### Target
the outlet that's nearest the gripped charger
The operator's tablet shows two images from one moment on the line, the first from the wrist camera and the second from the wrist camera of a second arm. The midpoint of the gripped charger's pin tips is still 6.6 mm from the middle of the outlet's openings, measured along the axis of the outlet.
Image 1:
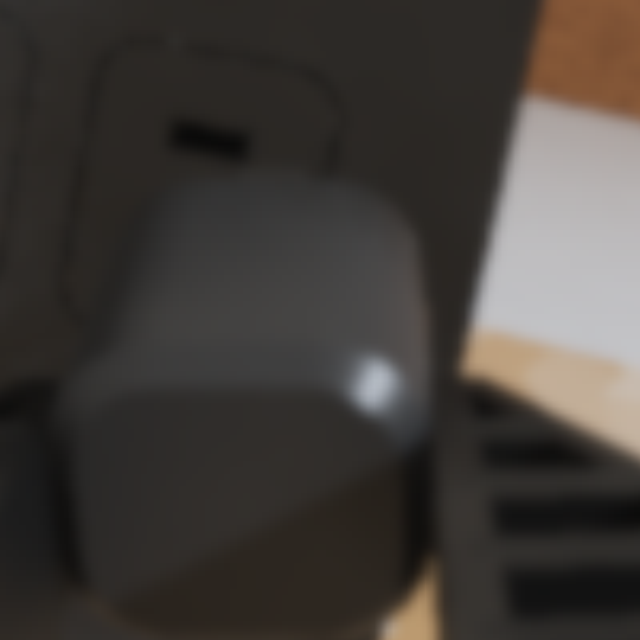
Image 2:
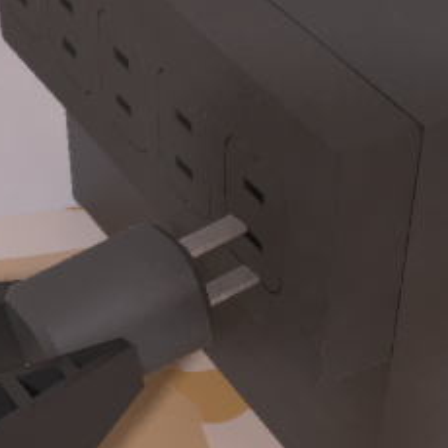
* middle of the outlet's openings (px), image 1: (198, 203)
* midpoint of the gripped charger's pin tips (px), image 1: (278, 236)
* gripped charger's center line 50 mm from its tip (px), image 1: (239, 510)
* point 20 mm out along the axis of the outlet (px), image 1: (180, 253)
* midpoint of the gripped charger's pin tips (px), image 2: (246, 247)
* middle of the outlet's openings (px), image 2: (252, 216)
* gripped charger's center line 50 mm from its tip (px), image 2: (38, 352)
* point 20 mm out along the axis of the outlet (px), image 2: (172, 244)
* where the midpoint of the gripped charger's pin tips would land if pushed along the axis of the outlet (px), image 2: (273, 238)
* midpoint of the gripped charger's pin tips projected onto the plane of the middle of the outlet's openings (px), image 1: (280, 220)

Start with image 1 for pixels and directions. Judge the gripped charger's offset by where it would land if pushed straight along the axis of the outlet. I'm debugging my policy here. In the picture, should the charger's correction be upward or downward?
Upward

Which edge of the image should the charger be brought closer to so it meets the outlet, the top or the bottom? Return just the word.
top

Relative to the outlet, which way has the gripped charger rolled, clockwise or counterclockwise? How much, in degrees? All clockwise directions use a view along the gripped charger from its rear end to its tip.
counterclockwise, 13°

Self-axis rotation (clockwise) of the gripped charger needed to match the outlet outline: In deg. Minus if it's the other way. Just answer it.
13

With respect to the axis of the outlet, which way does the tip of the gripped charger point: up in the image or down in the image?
up

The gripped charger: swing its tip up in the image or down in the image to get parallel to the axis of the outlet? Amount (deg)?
down, 8°
